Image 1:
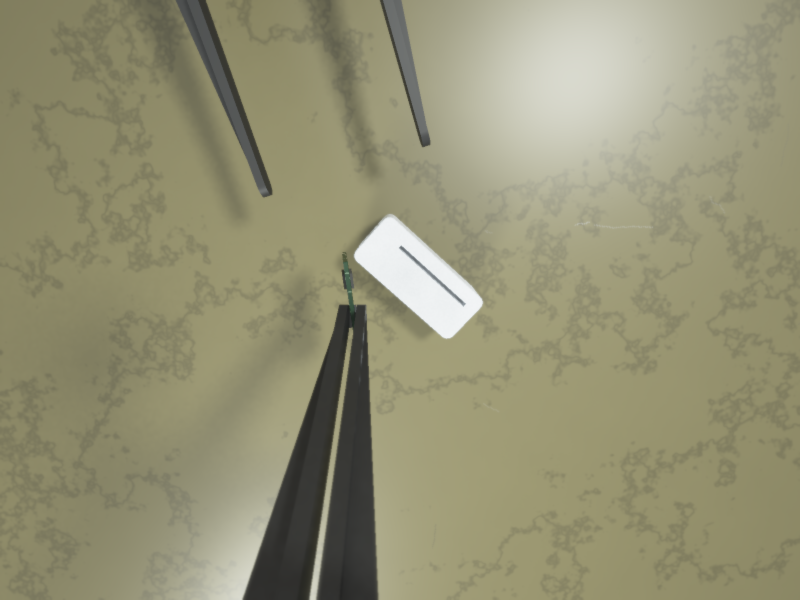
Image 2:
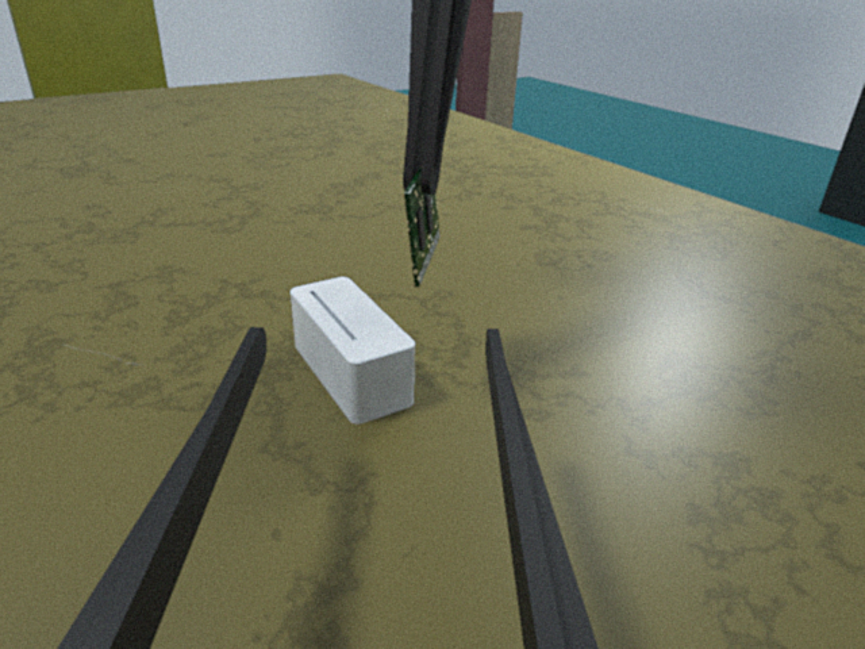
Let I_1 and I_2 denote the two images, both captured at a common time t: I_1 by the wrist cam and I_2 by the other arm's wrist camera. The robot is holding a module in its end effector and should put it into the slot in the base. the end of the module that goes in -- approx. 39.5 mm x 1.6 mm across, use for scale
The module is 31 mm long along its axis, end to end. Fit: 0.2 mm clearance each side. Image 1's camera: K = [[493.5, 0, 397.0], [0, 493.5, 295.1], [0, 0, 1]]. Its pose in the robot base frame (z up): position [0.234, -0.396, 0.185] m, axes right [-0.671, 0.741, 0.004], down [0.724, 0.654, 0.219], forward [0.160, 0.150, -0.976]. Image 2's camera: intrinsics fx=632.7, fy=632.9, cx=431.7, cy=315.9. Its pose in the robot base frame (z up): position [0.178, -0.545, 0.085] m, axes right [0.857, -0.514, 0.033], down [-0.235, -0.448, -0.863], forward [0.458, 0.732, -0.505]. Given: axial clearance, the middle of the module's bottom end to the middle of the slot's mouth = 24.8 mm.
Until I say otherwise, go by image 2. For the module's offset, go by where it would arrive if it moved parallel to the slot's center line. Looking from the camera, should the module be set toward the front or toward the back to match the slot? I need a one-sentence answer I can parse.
It should be set toward the back.
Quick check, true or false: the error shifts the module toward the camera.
True
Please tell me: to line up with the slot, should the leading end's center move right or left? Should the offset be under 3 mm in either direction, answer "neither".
Left
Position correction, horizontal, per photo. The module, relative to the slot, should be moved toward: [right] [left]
Left
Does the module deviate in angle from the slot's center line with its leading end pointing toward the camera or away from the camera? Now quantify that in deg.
Toward, 1 deg
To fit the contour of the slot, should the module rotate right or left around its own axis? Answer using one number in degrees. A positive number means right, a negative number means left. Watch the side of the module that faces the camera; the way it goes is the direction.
41
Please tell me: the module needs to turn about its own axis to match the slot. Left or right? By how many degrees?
Right, 41 deg
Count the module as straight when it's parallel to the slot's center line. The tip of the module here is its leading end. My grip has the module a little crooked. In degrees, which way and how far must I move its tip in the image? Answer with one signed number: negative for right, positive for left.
7°
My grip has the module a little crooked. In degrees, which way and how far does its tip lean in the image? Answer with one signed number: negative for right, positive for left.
-7°
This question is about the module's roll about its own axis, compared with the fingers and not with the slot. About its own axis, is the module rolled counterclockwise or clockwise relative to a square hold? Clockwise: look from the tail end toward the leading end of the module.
Counterclockwise
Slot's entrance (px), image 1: (432, 276)
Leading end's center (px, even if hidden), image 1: (350, 300)
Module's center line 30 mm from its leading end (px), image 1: (353, 318)
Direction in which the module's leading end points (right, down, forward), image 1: [-0.12, -0.19, 0.97]
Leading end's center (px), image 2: (428, 260)
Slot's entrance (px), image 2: (331, 313)
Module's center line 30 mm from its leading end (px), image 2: (419, 174)
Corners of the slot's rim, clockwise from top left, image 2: (309, 291), (313, 290), (357, 339), (352, 340)
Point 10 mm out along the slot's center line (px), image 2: (330, 289)
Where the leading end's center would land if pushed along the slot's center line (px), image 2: (426, 323)
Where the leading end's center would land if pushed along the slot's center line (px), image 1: (355, 288)
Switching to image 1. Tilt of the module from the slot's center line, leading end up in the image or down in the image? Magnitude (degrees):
Down, 2 deg
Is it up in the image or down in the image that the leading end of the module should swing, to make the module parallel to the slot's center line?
Up
